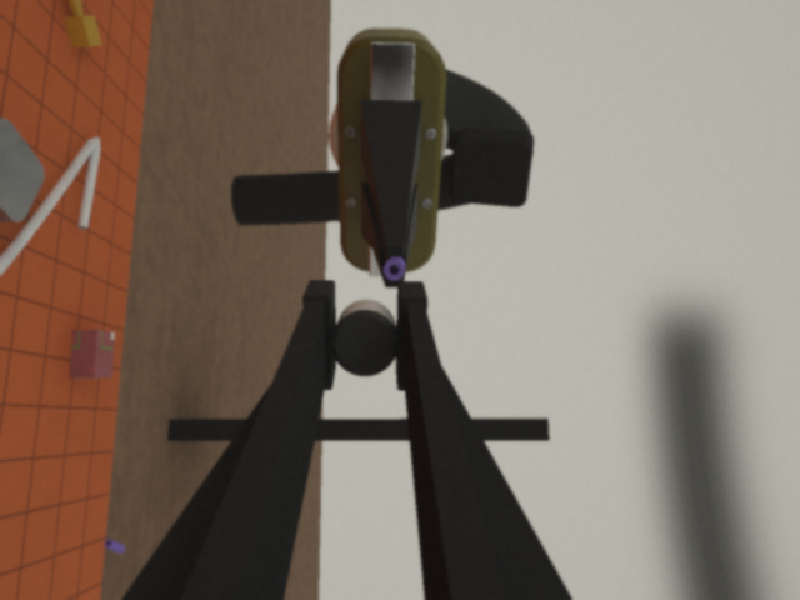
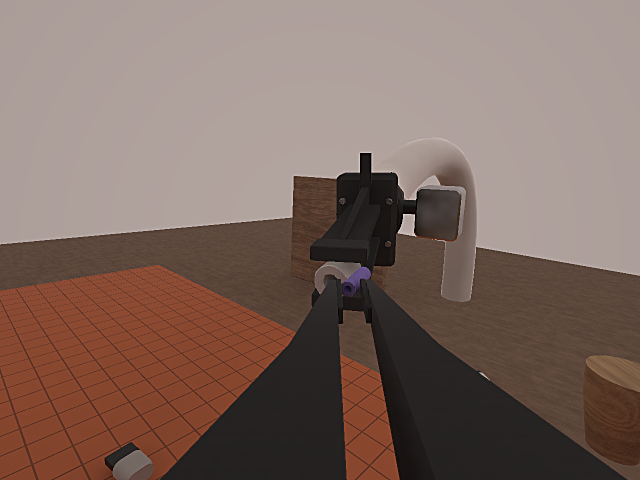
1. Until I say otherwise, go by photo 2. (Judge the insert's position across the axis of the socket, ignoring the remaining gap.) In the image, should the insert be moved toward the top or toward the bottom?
Bottom
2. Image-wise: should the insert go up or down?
Down
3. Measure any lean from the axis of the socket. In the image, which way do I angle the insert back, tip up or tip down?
Tip up
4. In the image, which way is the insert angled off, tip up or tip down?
Tip down
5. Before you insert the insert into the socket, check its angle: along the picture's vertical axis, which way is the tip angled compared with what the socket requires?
Down
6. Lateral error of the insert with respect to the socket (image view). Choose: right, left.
Right
